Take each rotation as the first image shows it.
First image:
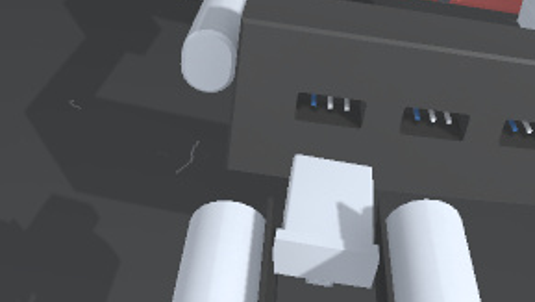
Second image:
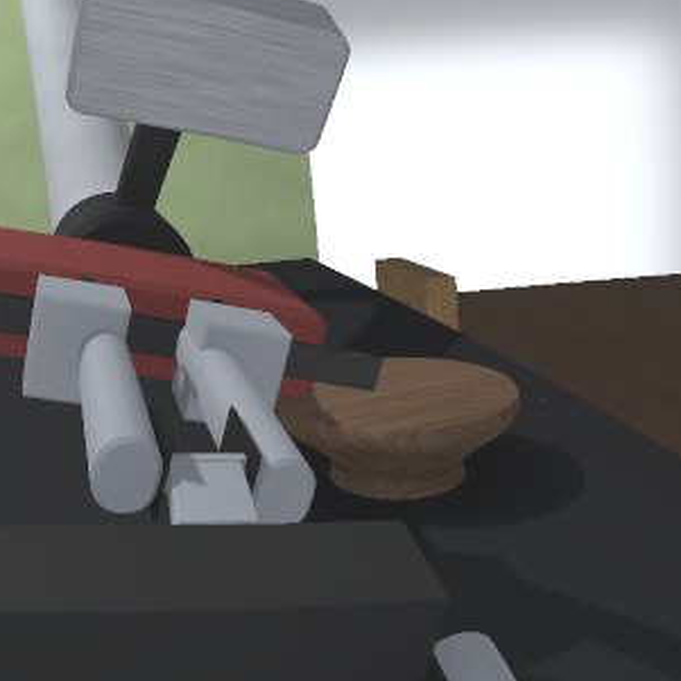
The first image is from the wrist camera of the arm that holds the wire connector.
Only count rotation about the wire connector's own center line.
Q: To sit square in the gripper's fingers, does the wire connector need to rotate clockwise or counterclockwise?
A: counterclockwise
